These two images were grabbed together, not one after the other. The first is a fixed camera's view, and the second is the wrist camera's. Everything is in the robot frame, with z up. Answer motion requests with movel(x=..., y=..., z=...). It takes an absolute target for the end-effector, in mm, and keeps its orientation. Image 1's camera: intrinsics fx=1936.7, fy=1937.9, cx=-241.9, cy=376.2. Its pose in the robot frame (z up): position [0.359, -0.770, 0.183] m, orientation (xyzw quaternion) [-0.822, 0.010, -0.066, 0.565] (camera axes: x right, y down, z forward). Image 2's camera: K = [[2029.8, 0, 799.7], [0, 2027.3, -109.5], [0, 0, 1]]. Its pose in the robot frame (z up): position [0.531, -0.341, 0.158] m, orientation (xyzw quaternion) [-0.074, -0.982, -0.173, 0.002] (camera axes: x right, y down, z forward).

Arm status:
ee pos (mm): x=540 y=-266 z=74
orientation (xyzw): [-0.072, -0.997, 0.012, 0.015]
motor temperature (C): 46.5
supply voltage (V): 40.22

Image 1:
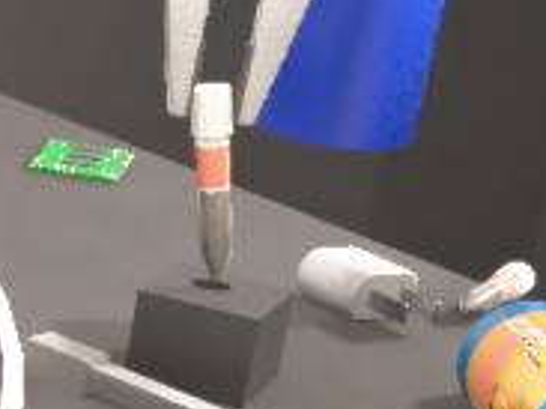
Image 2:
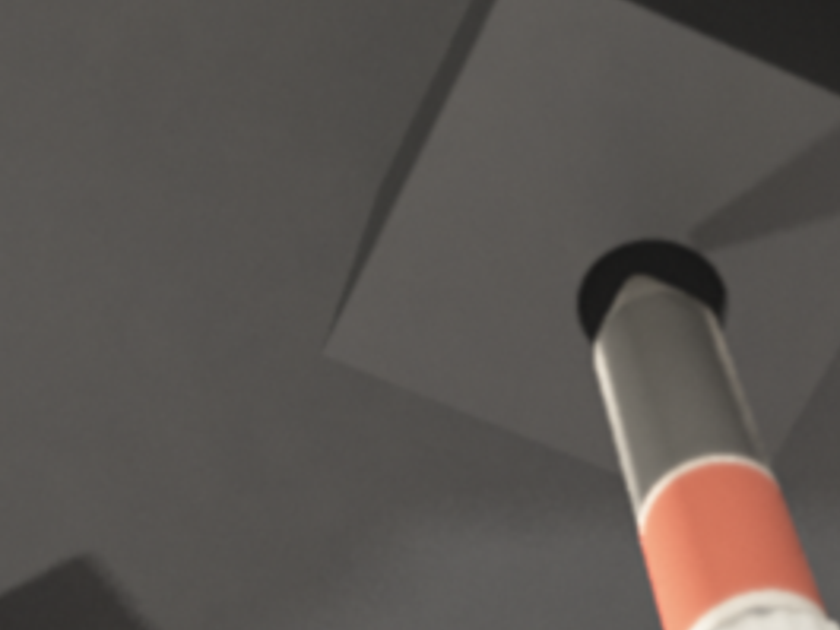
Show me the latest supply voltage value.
40.22 V
